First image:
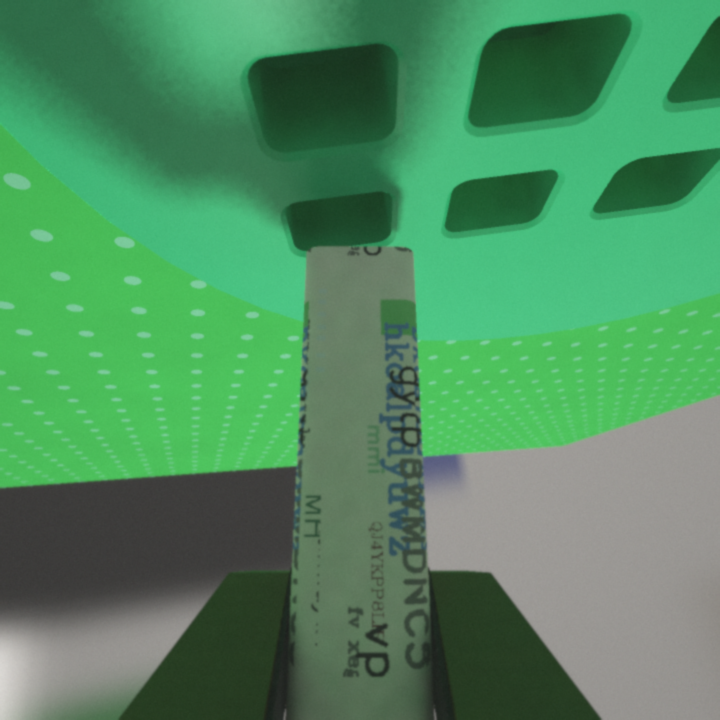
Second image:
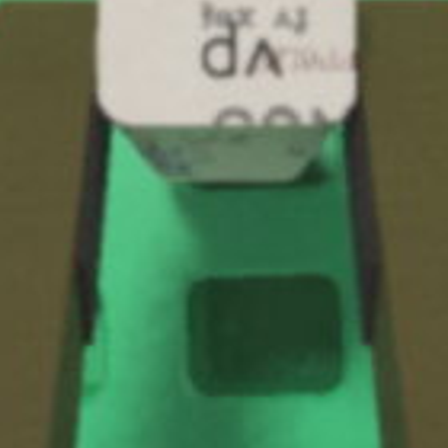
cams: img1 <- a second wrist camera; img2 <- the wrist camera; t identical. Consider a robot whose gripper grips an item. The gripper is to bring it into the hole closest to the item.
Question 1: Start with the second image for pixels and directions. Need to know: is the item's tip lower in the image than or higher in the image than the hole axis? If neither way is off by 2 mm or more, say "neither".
neither
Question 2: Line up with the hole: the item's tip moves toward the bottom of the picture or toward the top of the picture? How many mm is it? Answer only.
0 mm
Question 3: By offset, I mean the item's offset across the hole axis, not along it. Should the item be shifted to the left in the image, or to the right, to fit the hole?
It should be shifted to the right.
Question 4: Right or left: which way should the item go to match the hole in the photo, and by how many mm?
Right, 2 mm
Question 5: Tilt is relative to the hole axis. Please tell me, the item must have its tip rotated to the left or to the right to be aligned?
To the right.
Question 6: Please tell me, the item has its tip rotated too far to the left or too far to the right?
Too far to the left.
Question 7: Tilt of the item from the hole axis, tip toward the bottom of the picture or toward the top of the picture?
Down
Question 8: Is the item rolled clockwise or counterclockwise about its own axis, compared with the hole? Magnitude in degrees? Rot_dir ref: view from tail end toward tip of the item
Clockwise, 2°
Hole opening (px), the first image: (341, 227)
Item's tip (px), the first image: (359, 267)
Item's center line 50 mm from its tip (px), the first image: (359, 590)
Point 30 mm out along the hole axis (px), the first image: (363, 385)
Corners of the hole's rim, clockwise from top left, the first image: (282, 207), (394, 193), (391, 244), (296, 256)
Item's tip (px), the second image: (226, 122)
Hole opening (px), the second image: (254, 130)
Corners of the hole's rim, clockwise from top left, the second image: (175, 75), (329, 67), (335, 186), (180, 192)
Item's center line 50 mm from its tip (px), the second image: (226, 61)
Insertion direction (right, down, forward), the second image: [0.15, 0.10, 0.98]
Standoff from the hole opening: 9 mm
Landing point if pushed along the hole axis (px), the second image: (236, 127)
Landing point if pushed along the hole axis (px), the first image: (353, 227)
